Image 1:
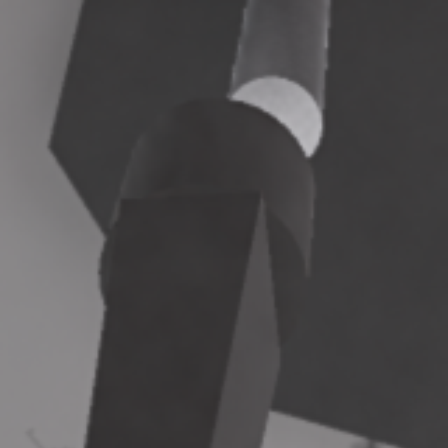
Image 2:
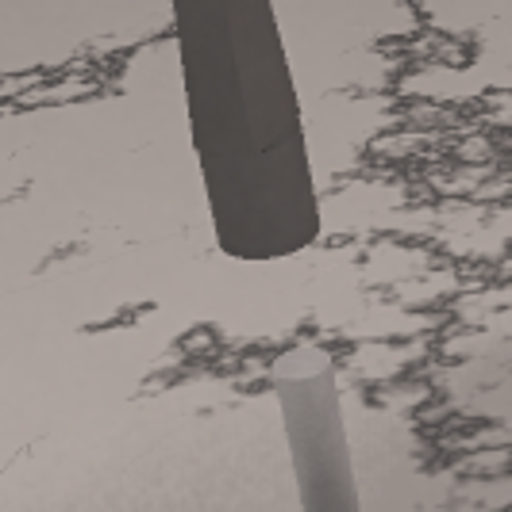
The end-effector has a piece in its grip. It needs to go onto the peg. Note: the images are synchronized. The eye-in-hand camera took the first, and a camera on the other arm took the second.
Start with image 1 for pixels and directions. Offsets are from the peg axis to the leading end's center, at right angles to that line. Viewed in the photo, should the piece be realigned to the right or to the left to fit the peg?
Right

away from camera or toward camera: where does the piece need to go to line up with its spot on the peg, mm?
away from camera, 2.0 mm

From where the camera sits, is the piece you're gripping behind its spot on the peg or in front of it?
In front

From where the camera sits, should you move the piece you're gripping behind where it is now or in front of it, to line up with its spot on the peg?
Behind
